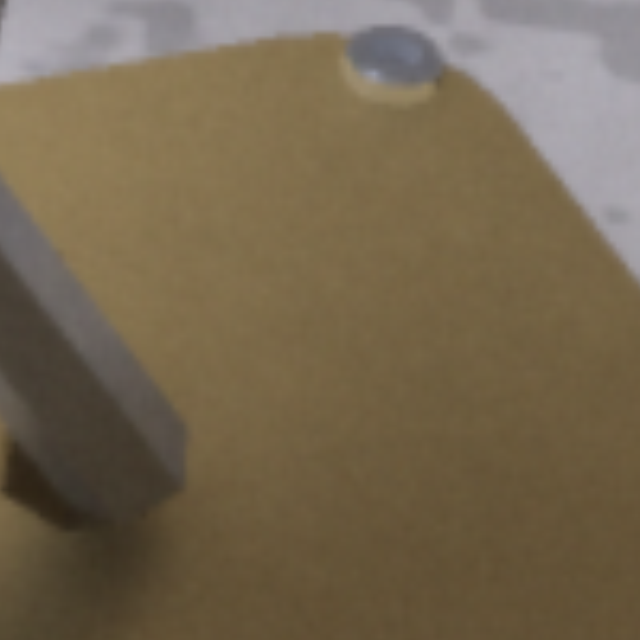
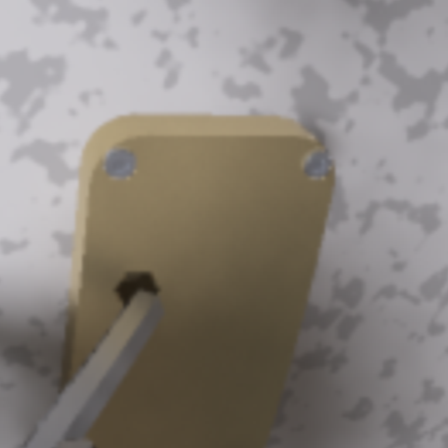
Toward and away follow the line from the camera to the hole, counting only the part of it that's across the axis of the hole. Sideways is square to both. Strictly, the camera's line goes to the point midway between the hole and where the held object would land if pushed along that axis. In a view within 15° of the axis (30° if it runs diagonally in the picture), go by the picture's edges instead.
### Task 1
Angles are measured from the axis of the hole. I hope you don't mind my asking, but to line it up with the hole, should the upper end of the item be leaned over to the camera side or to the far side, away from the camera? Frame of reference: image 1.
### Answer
Far side
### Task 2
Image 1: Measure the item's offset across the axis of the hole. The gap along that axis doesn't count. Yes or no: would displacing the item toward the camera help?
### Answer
No
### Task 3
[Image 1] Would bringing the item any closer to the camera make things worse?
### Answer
Yes
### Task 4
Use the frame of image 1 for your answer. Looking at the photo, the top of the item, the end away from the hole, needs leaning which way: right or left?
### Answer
right
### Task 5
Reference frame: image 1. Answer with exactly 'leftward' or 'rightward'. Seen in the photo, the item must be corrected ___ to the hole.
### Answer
leftward
